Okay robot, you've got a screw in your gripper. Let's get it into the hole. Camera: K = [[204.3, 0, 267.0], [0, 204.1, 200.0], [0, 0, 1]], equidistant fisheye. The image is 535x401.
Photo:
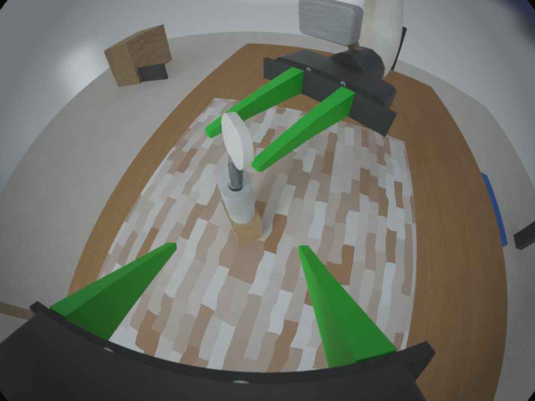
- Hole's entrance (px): (236, 184)
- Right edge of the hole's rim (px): (243, 183)
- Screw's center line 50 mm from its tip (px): (235, 122)
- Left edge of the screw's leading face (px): (229, 184)
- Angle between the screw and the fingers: 81°
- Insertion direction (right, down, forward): [0.00, 0.51, 0.86]
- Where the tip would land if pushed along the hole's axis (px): (236, 186)
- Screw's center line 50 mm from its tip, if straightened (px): (224, 128)

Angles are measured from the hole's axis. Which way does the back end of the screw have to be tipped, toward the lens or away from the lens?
Toward the lens

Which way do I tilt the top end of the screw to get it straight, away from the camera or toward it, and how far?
Toward the camera, 5 degrees

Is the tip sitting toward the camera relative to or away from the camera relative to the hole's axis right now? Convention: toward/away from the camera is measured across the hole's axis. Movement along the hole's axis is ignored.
Toward

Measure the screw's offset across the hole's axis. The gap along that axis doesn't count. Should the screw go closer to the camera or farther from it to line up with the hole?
Farther

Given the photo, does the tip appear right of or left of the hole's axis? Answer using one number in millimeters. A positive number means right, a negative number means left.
+0.1

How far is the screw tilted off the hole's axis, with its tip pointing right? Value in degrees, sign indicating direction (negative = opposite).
-7
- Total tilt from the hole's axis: 9°
